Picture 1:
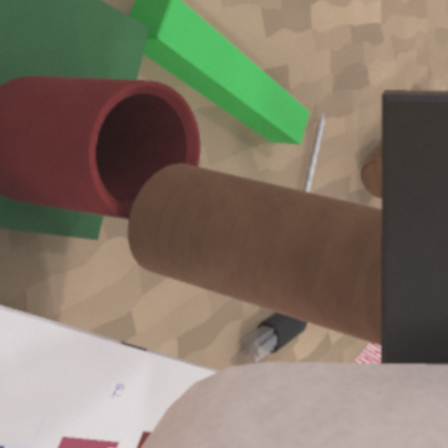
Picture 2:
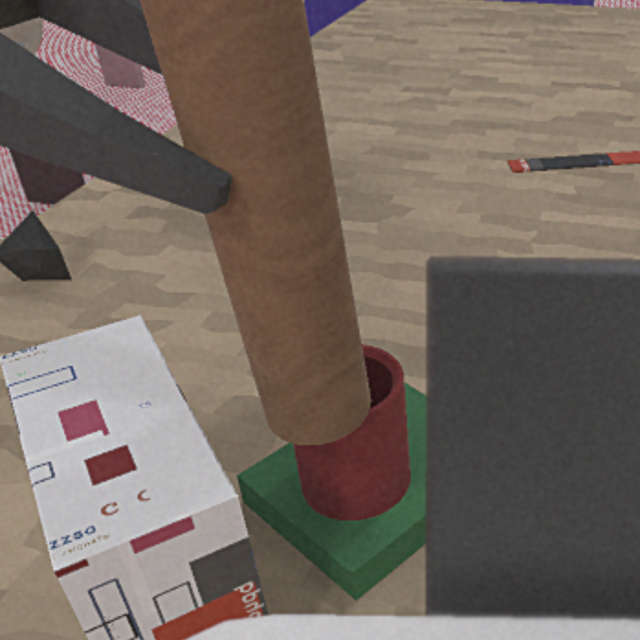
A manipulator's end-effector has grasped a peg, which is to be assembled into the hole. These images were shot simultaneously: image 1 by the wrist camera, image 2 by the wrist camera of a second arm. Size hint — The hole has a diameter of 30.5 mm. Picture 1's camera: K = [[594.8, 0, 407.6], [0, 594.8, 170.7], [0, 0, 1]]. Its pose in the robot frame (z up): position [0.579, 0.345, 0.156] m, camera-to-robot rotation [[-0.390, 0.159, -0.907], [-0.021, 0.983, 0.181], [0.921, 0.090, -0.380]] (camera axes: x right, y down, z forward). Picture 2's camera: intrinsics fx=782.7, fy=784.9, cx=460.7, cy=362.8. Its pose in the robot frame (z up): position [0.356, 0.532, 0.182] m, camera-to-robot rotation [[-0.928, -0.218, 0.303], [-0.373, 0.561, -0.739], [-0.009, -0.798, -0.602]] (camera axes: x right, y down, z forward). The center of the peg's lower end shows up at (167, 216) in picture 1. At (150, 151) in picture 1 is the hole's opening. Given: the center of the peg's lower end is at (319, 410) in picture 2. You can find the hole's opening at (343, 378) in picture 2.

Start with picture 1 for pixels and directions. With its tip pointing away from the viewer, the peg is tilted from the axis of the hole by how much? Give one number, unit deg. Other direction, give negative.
-2

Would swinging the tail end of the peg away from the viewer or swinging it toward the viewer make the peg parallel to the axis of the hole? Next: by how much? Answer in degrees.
Toward, 2°

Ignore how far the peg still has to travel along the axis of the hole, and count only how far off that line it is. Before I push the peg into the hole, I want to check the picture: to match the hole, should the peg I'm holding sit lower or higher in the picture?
higher

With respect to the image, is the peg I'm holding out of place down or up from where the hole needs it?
down

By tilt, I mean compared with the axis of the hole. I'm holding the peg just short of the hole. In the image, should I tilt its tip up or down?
Down

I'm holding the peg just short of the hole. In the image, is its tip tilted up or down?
Up

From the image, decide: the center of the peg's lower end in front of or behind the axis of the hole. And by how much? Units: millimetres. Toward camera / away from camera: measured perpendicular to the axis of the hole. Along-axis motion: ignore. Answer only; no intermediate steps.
Behind, 7.2 mm

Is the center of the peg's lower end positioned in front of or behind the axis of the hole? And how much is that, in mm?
Behind, 7.2 mm
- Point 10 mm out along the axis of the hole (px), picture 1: (179, 154)
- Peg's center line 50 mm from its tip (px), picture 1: (326, 260)
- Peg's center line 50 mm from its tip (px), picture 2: (286, 268)
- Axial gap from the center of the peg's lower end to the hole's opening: 2.4 mm
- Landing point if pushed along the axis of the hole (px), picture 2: (320, 416)
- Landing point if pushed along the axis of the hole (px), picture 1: (161, 215)

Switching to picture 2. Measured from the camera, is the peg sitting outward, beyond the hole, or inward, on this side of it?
Inward

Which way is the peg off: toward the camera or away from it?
Toward the camera, 16.3 mm.
